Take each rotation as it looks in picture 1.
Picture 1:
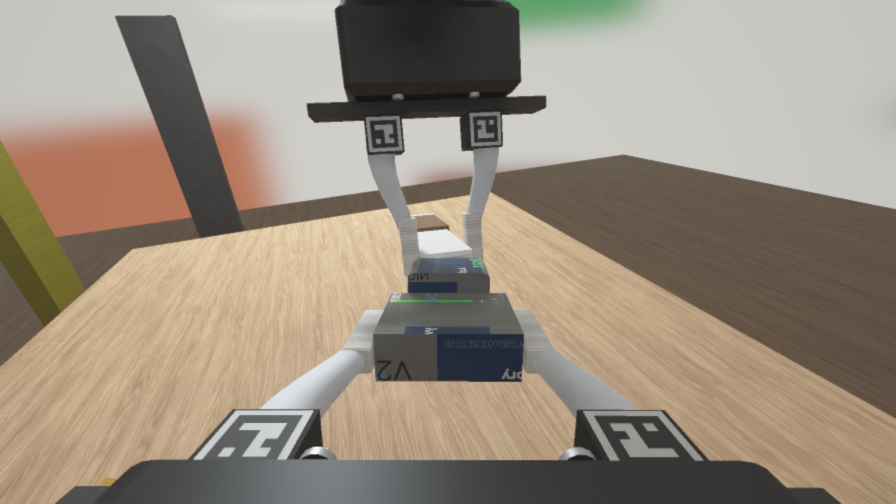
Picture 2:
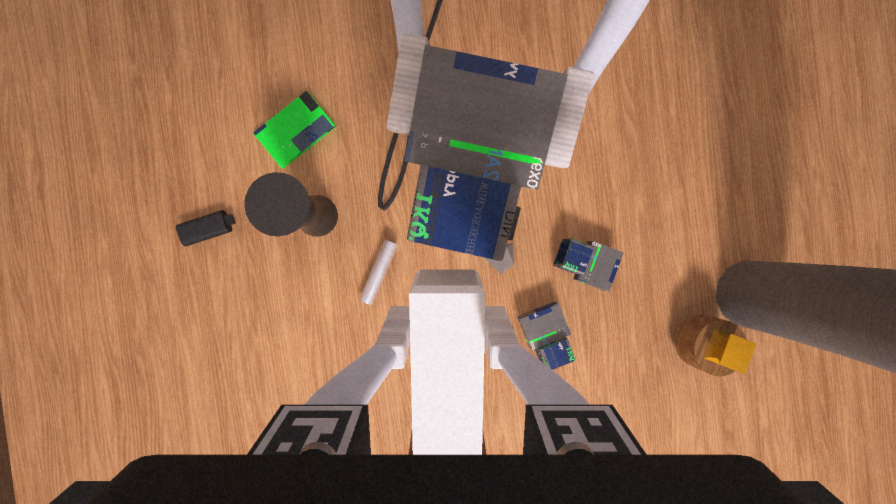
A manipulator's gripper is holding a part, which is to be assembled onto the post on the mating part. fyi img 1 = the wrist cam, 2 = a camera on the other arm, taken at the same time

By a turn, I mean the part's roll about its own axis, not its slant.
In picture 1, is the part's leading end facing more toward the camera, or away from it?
Away
